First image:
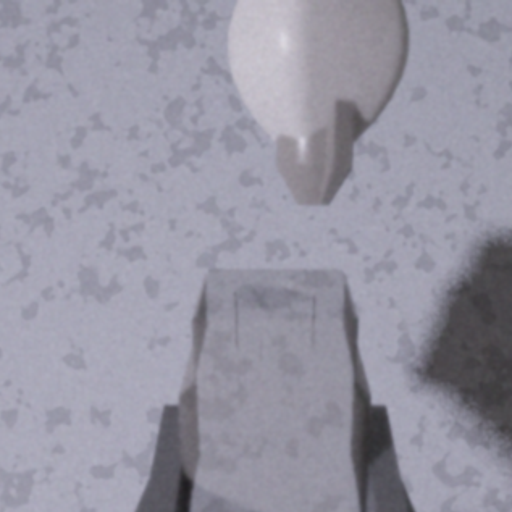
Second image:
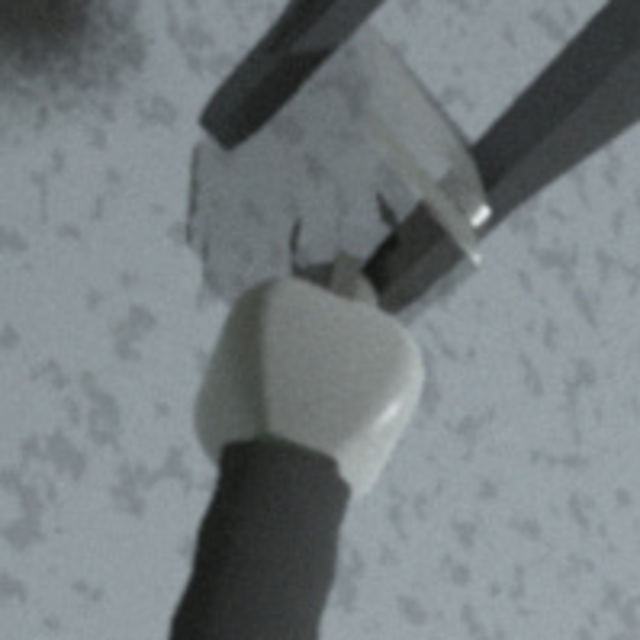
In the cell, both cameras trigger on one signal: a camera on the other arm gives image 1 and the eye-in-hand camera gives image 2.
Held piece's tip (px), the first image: x=313, y=205
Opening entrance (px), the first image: x=275, y=291
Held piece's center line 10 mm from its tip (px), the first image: x=316, y=88
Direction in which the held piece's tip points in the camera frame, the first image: [-0.02, 0.98, 0.20]
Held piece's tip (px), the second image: x=334, y=278
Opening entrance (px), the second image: x=341, y=272
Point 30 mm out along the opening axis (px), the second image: x=361, y=485
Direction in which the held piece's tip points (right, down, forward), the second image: [0.20, -0.74, 0.64]
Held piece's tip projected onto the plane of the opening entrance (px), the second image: x=329, y=227
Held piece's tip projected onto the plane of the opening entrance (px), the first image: x=311, y=297
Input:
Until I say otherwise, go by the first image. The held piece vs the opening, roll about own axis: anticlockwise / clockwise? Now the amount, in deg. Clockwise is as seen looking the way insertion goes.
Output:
Anticlockwise, 28.5 deg
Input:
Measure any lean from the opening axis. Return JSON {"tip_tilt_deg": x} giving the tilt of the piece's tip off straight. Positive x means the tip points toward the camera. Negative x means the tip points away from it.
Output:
{"tip_tilt_deg": 12.7}
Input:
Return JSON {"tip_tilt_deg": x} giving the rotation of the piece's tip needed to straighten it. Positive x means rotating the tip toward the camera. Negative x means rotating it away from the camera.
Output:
{"tip_tilt_deg": -12.7}
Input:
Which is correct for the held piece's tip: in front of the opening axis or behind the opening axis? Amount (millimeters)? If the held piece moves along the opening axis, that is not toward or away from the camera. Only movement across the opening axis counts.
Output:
In front, 1.7 mm
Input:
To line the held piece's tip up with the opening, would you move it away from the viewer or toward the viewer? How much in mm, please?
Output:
Away, 1.7 mm
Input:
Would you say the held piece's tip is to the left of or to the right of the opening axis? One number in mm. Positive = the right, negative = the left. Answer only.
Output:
3.5
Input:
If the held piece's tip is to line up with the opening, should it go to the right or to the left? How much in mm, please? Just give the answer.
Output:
Left, 3.5 mm
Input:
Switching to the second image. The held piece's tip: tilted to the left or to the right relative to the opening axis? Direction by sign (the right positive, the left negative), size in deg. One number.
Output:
11.0
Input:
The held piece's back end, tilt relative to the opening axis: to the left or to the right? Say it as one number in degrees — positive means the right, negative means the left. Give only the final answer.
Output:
-11.0
